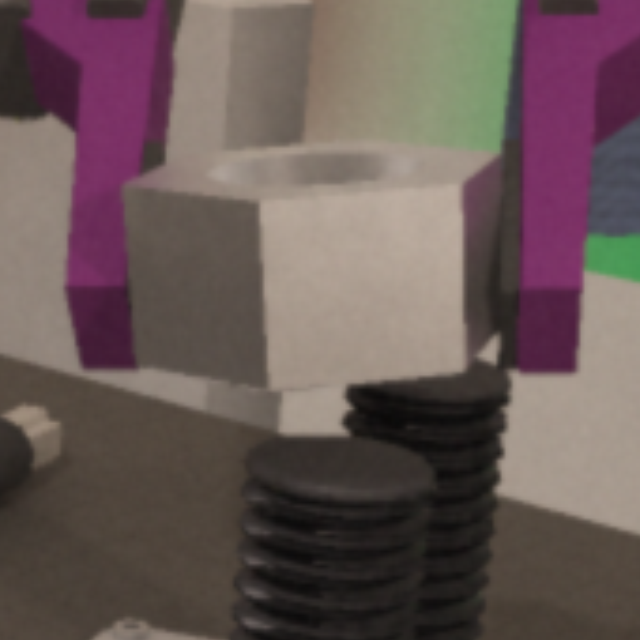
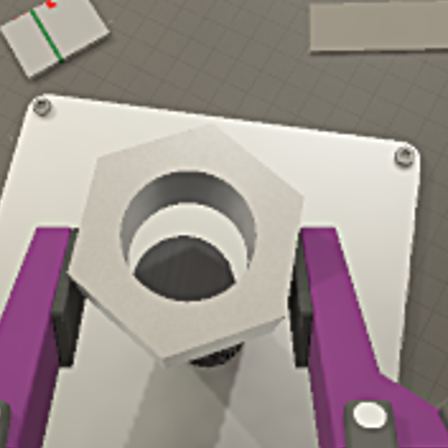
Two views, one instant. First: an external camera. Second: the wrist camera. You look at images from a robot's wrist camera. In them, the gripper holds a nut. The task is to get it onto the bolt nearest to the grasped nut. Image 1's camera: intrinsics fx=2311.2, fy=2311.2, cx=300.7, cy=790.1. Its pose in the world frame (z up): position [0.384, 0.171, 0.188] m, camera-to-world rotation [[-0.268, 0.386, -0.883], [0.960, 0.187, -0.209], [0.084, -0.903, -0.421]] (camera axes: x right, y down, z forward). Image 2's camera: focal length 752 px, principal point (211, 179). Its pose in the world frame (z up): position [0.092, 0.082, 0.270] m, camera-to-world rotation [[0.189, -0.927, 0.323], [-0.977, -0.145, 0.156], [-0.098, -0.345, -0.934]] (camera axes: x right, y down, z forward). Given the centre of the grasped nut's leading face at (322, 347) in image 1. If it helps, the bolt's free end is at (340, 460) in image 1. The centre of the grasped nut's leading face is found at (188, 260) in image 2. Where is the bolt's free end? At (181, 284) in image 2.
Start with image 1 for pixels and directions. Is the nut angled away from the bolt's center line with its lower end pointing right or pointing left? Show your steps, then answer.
Lower end at (322, 347)
20 mm back along its center line: (315, 172)
If it were straight, that would be at (338, 173)
The difference has a component of 22.9 px left
At about 8.85 px/mm, that's 22.9 / 8.85 = 2.6 mm
Its top leans asin(2.6 / 20) = 7° that way, so its lower end points right
So: right

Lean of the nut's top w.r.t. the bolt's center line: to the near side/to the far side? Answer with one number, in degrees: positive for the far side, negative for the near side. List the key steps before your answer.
If it were straight, the nut would be seen about 76° from end-on
It's seen about 77° from end-on
Its top leans 77 - 76 = 1° to the far side, so its lower end points to the near side
So: 1

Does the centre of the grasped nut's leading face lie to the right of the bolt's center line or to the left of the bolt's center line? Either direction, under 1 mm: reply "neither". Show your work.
Lower end at (322, 347), bolt at (340, 460)
Gap along the axis ≈ 13.9 mm
Pushed straight on, it lands at (312, 462)
Its miss has a component of 27.9 px left
Scale that way ≈ 8.37 px/mm
Offset = 27.9 / 8.37 = 3.3 mm
So: left

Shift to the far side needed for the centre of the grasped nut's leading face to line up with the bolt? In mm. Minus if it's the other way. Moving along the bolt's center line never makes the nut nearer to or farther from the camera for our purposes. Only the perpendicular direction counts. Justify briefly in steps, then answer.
Image 1: lower end at (322, 347), bolt at (340, 460)
Image 2: lower end at (188, 260), bolt at (181, 284)
Let g be the gap along the axis, d the offset away from image 1's camera, and s the offset to the right in image 1
s ≈ -3.3 mm
In image 1 it looks 12.8 mm out along the axis: 0.96 g + 0.29 d = 12.8
In image 2 it looks 3.5 mm out along the axis: 0.25 g - 0.84 d + 0.48 s = 3.5
Solving: g = 13.9 mm, d = -1.9 mm
So: 1.9
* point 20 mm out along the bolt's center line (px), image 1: (356, 294)
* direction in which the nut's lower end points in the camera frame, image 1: [0.04, 0.92, 0.40]
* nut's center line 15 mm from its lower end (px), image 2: (188, 241)
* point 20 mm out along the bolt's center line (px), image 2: (167, 263)
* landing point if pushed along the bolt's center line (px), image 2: (196, 275)
